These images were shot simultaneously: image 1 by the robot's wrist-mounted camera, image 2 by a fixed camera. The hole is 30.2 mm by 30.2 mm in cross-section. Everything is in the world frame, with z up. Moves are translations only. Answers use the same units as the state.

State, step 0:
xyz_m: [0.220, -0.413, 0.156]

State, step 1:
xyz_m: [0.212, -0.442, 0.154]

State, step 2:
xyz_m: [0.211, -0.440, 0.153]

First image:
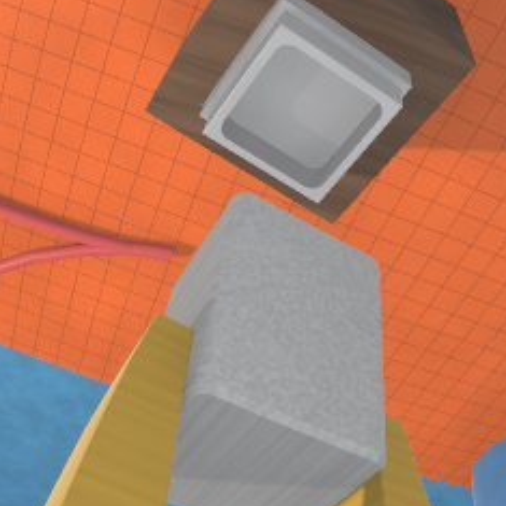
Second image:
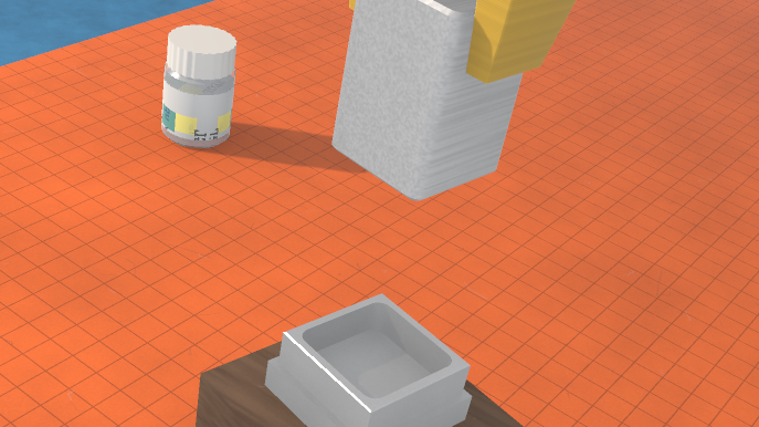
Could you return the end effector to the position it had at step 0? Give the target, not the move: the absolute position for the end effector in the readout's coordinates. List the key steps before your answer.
Now at [0.211, -0.440, 0.153]
Move by [0.009, 0.027, 0.003]
x: 0.211 + 0.009 = 0.220
y: -0.440 + 0.027 = -0.413
z: 0.153 + 0.003 = 0.156
Answer: [0.220, -0.413, 0.156]

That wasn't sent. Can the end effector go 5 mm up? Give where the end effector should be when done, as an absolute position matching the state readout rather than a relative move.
[0.211, -0.440, 0.158]
